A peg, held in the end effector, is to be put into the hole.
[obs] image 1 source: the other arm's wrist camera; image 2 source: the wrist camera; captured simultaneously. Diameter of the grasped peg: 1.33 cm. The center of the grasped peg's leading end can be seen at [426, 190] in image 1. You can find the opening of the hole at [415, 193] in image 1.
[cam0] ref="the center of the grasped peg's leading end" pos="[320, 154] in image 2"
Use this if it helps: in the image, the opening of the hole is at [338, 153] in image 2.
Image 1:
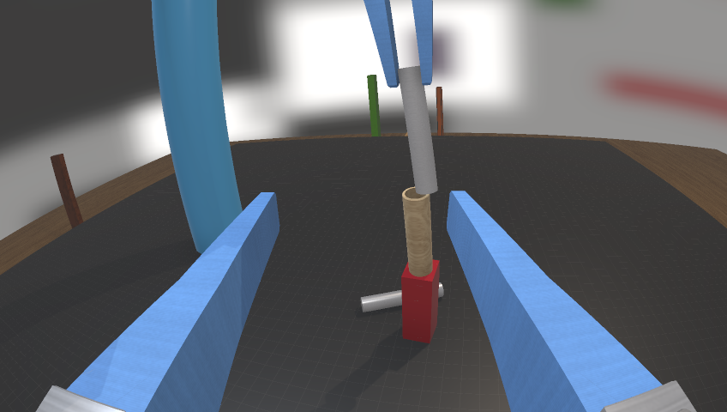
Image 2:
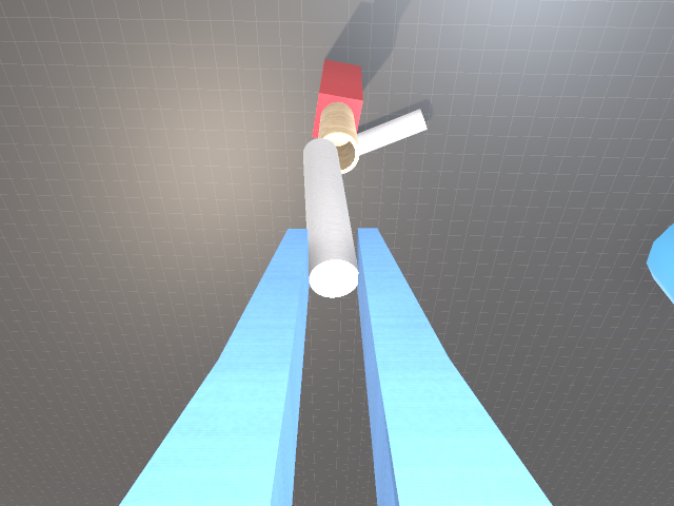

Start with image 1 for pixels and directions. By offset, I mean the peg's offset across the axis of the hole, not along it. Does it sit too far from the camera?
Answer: No.
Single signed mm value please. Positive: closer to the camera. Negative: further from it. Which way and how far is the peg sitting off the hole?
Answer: 1.1
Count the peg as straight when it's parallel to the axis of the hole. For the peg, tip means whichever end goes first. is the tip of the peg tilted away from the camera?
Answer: no
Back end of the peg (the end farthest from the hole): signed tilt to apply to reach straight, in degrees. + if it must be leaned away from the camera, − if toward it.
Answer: -10°
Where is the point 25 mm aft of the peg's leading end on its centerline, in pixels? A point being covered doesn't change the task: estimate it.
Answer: [421, 149]
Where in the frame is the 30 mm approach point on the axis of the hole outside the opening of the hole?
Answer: [411, 146]
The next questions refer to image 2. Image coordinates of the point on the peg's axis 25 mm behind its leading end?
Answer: [324, 187]
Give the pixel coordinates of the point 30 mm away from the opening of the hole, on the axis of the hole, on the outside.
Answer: [338, 179]
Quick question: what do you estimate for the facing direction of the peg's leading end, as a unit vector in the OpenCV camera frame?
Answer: [-0.07, -0.61, 0.79]
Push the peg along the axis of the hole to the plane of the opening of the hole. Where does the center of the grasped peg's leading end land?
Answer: [320, 152]
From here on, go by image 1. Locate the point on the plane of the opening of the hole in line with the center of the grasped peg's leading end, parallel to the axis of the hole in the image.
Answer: [426, 193]
